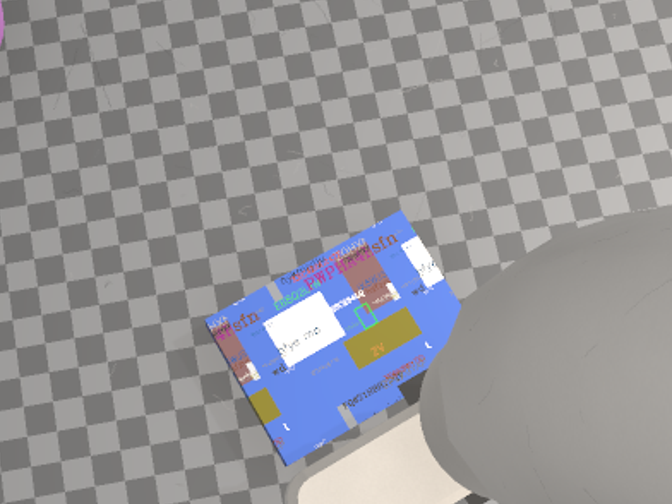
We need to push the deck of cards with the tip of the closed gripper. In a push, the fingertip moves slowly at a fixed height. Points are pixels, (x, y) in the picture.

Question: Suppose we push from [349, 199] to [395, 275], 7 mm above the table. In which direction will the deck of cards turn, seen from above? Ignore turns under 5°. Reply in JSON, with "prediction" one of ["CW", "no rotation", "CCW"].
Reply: {"prediction": "CW"}
